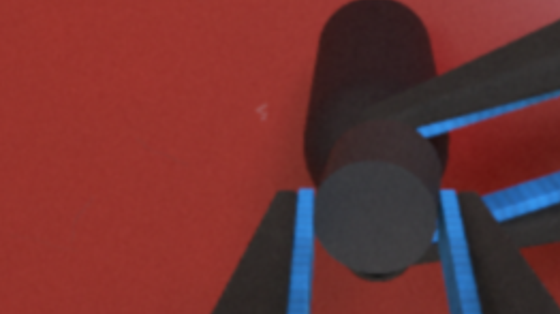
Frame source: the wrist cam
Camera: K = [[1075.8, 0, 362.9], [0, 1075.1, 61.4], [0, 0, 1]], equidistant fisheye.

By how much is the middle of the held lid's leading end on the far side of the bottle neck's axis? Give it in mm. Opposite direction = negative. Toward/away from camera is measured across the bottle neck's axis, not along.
-13.7
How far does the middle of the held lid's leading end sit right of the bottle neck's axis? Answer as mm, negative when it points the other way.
1.2
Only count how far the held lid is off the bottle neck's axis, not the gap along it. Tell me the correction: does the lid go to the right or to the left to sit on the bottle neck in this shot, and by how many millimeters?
To the left, 1.2 millimeters
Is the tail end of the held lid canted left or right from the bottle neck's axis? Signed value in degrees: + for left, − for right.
6
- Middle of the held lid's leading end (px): (384, 172)
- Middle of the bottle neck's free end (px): (378, 250)
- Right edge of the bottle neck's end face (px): (415, 249)
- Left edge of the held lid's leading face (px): (327, 171)
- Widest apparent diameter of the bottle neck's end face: 74 px
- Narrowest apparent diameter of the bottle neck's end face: 65 px
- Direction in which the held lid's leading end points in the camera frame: [0.10, -0.30, 0.95]
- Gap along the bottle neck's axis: 2.7 mm
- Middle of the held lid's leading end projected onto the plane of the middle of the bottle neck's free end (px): (384, 165)
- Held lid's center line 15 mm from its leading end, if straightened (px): (386, 217)
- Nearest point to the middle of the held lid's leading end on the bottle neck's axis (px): (378, 259)
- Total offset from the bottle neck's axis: 13.8 mm
